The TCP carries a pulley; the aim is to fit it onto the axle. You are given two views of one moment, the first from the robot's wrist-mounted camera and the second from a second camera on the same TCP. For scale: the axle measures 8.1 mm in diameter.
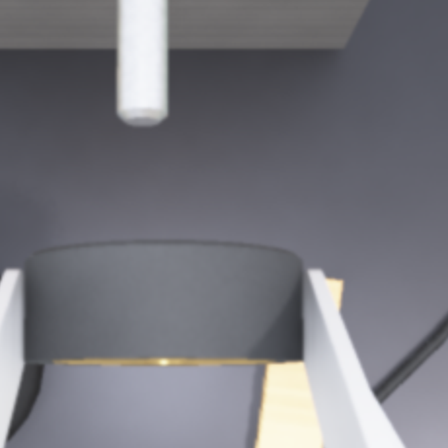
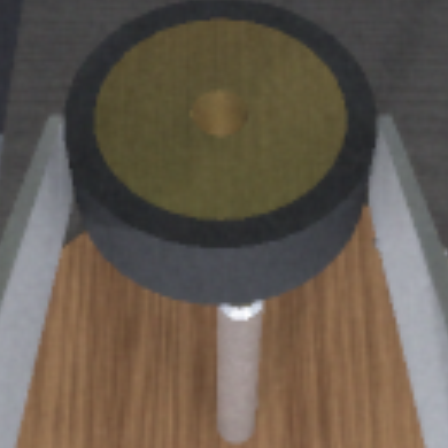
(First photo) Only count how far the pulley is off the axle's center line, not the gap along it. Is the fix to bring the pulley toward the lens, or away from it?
Toward the lens, 9.5 mm.
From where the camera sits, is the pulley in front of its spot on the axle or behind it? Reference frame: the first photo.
behind
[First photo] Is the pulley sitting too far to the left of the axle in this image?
No
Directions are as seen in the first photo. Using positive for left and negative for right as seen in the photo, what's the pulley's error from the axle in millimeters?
-3.5 mm
